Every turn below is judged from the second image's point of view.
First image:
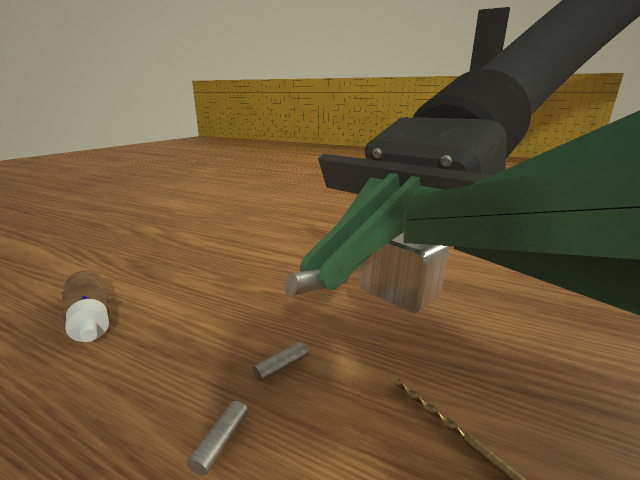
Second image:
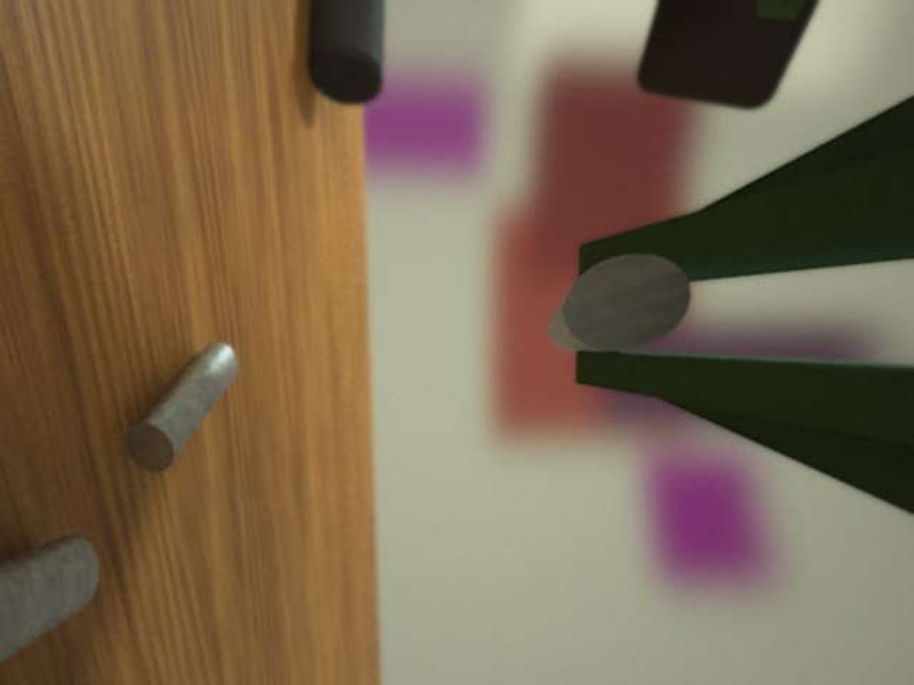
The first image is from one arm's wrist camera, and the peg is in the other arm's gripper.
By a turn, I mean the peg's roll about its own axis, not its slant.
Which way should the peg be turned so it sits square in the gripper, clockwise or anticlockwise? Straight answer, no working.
Clockwise

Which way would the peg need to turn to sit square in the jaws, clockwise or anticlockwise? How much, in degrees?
Clockwise, 19 deg

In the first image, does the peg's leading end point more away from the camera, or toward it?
Toward
